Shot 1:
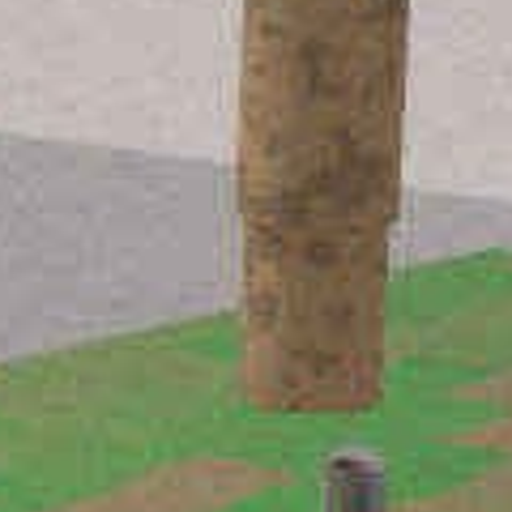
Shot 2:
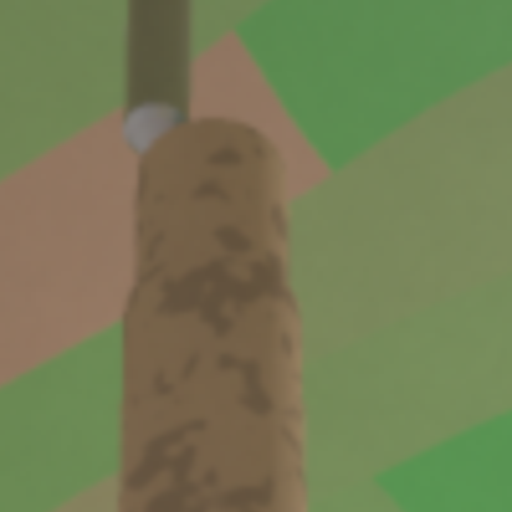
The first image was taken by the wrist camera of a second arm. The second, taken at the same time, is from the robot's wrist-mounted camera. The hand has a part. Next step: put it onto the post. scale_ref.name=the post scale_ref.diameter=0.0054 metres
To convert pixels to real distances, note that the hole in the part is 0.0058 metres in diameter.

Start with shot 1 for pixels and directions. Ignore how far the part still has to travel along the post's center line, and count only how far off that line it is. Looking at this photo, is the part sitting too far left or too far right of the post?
It's sitting too far left.

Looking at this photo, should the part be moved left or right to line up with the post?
It should be moved right.

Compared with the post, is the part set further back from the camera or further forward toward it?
Further forward

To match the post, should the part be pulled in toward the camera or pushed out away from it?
Pushed out
